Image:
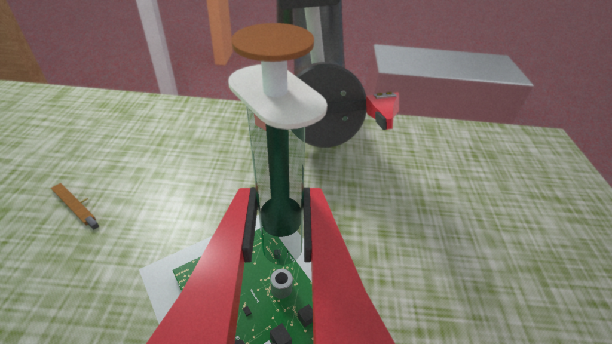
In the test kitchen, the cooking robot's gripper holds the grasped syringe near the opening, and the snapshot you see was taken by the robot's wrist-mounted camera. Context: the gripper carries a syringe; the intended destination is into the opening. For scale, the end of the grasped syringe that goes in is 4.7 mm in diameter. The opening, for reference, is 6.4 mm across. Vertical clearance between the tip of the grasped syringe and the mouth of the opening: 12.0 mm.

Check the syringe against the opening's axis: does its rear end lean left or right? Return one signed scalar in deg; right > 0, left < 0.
-2
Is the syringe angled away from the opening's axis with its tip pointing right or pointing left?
Right
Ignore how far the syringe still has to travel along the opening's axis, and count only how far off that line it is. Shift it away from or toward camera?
Toward
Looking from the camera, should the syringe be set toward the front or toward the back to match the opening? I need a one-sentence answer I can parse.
It should be set toward the front.
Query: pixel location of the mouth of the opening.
(281, 278)
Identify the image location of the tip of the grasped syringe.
(283, 262)
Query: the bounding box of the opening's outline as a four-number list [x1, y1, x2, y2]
[274, 272, 288, 284]
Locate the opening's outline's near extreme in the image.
(281, 284)
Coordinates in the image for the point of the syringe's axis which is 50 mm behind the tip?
(279, 185)
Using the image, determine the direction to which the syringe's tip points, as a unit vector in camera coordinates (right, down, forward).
[-0.02, 0.73, 0.68]
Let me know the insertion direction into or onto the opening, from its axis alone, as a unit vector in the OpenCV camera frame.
[-0.05, 0.73, 0.68]
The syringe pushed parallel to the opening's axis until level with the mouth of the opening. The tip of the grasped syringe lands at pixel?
(283, 275)
